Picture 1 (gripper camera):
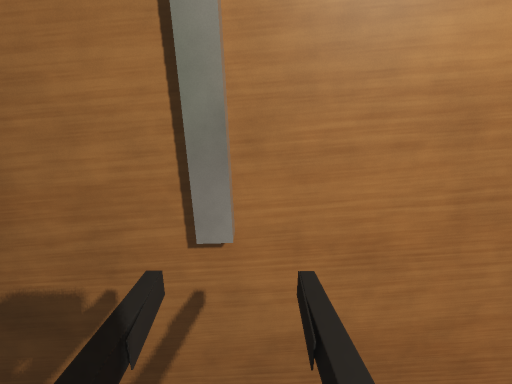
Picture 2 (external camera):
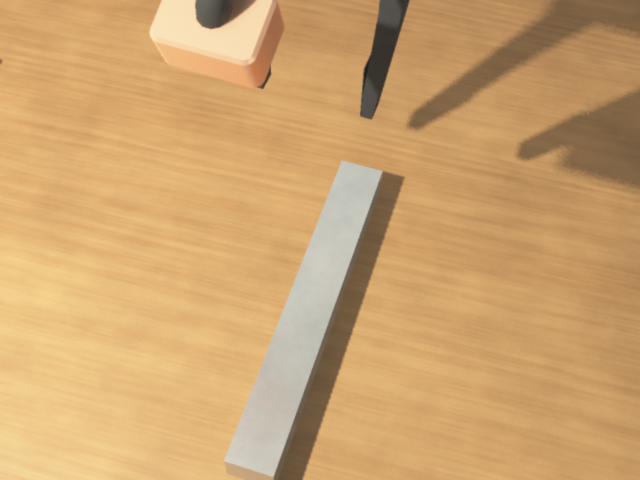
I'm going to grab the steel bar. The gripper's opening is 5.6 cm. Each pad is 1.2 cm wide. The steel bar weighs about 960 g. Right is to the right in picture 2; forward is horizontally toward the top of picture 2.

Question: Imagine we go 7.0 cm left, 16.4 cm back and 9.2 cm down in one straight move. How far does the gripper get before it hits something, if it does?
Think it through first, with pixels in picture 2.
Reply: Path of the gripper's tip: (314, 95) to (181, 442)
Height above the table: 11.8 cm to 2.7 cm
Nothing is in the way.
Answer: All the way
